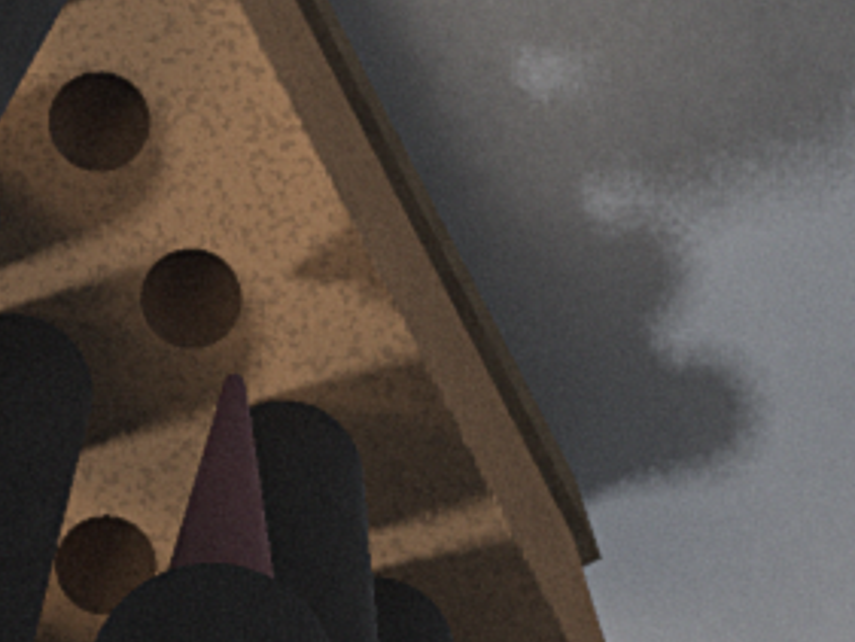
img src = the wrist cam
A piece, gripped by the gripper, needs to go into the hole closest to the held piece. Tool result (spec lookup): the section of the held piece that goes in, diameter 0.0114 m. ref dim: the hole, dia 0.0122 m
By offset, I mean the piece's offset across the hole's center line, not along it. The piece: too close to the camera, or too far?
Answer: Too close
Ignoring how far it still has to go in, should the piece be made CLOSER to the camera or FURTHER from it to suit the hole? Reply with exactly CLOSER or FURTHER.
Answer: FURTHER
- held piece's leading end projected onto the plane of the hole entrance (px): [240, 291]
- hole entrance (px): [191, 298]
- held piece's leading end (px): [234, 384]
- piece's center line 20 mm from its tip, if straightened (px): [227, 488]
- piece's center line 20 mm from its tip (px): [226, 489]
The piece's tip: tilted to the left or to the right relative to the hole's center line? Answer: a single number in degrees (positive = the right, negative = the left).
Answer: 0
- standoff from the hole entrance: 23.0 mm
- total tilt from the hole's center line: 0 degrees
